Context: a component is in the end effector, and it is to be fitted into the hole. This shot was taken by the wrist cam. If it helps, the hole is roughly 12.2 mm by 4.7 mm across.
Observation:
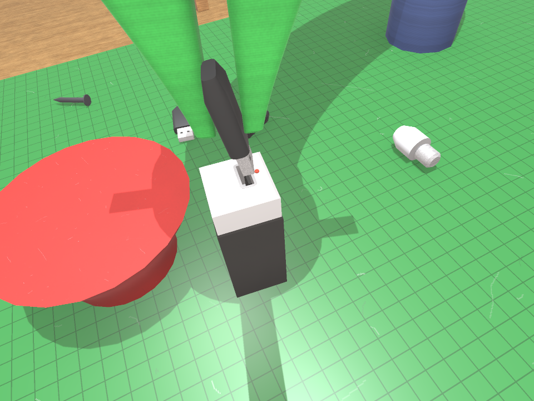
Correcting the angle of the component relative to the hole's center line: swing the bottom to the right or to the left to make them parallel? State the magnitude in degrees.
left, 9.8 degrees
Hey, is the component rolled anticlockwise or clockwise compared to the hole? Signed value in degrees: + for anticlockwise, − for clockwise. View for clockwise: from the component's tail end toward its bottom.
-11.1
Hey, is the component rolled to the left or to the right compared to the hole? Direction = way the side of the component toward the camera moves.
left
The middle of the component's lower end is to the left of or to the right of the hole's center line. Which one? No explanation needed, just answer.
right
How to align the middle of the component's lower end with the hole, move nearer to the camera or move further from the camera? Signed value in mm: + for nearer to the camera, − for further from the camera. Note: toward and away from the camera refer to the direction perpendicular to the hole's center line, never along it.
-1
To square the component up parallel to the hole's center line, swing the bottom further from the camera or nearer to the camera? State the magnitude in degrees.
nearer, 1.6 degrees
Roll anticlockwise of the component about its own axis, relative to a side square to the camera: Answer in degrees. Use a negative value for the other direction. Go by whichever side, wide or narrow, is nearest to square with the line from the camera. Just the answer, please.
-11.7
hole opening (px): x=244, y=174
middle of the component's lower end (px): x=247, y=164
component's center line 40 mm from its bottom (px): x=211, y=76
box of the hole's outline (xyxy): [235, 163, 254, 186]
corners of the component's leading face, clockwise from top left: x=241, y=154, x=252, y=152, x=254, y=174, x=243, y=176
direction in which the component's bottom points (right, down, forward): [0.23, 0.57, 0.78]
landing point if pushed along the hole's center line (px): x=249, y=175
